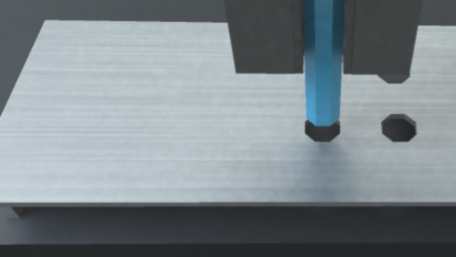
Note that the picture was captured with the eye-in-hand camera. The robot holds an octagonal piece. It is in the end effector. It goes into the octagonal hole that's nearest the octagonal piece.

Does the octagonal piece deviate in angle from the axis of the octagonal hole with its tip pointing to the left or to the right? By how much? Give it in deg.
0 degrees
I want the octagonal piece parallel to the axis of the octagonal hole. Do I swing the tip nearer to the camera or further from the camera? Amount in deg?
0 degrees
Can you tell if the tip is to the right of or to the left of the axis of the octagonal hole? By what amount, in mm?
Right, 0.1 mm
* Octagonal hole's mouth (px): (322, 127)
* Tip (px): (323, 113)
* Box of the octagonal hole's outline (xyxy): [304, 113, 340, 141]
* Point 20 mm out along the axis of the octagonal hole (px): (322, 65)
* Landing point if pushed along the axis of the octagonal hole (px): (322, 127)
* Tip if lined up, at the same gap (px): (322, 113)
